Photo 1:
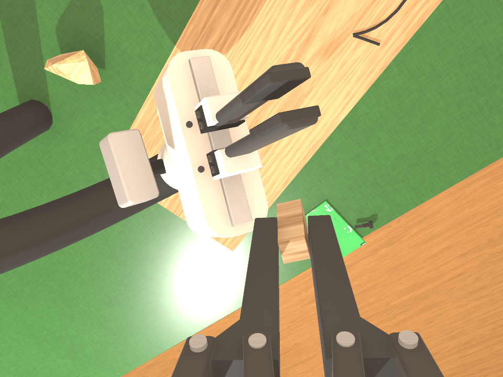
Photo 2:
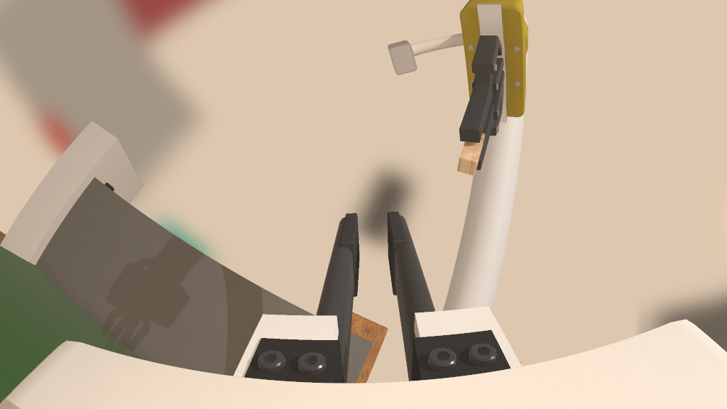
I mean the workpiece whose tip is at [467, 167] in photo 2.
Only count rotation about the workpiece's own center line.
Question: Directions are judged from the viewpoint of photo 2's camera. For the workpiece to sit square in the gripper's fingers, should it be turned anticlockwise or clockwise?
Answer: Anticlockwise
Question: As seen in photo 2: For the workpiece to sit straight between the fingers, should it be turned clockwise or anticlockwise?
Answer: Anticlockwise
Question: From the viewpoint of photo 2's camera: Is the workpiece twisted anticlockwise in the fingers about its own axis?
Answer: No
